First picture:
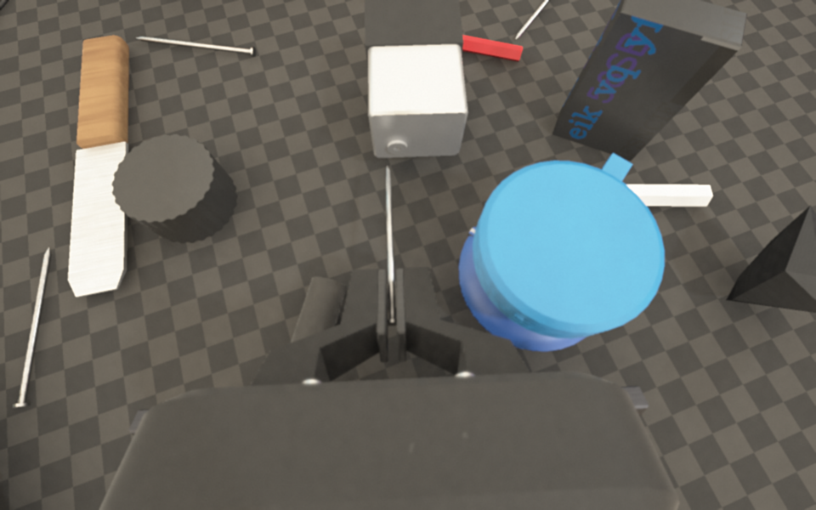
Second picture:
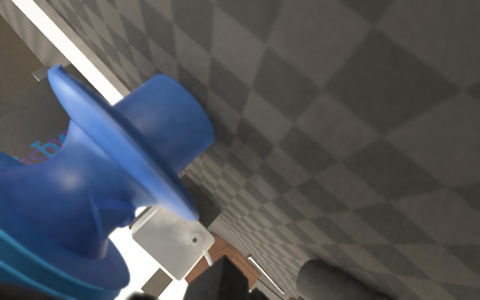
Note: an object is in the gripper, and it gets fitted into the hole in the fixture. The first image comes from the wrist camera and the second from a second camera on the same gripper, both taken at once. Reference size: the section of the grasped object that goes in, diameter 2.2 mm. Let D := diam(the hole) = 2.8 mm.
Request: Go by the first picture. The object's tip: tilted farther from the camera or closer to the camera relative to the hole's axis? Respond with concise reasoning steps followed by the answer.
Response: If it were straight, the object would be seen about 58° from end-on
It's seen about 52° from end-on
Its tail end leans 58 - 52 = 6° closer to the camera, so its tip points farther from the camera
=> Farther
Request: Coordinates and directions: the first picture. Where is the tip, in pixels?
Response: [387, 165]
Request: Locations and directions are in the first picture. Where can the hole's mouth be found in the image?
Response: [397, 148]
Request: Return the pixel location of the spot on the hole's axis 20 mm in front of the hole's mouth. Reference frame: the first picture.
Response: [399, 191]
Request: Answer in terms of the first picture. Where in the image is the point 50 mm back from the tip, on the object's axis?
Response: [391, 279]
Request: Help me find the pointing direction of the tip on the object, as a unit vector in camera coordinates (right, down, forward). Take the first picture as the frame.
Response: [-0.05, -0.90, 0.43]
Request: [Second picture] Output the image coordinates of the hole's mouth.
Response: [194, 240]
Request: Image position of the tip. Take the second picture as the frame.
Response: [203, 248]
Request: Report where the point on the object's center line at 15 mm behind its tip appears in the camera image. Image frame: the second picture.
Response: [209, 259]
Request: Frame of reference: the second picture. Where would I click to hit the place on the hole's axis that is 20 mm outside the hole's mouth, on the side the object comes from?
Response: [203, 248]
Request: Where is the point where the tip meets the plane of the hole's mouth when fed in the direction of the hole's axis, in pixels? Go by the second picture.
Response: [200, 245]
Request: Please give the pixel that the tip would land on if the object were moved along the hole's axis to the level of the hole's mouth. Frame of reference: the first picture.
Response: [386, 149]
